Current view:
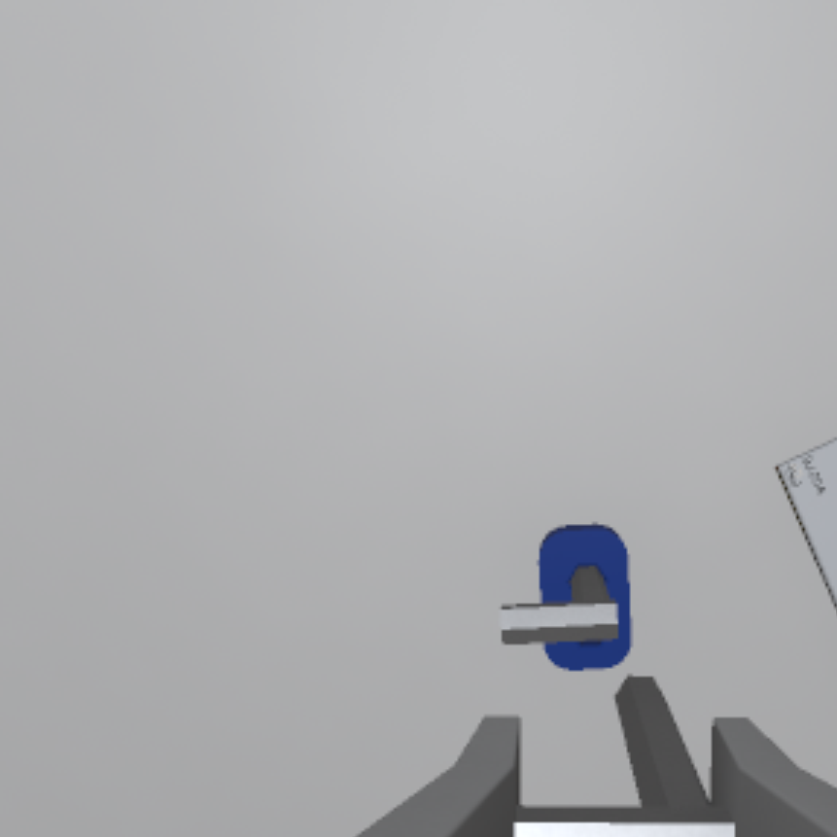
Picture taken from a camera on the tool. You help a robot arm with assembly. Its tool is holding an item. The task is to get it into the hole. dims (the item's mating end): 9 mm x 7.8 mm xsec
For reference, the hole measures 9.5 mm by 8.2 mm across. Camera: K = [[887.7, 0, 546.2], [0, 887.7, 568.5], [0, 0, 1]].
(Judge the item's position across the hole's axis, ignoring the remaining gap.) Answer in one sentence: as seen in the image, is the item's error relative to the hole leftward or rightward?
Its error is rightward.
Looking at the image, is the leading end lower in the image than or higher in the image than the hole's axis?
Higher
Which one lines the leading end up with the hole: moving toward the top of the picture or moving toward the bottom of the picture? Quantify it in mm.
Down, 6.9 mm
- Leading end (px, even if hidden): (639, 696)
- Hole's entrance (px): (589, 631)
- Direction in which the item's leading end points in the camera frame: [0.00, -0.16, 0.99]
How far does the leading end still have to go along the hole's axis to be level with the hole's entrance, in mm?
Unclear when looking along the axis: about 61 to 86 mm. A look from the side would settle it.
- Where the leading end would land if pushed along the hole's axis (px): (611, 606)
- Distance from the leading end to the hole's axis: 8.9 mm
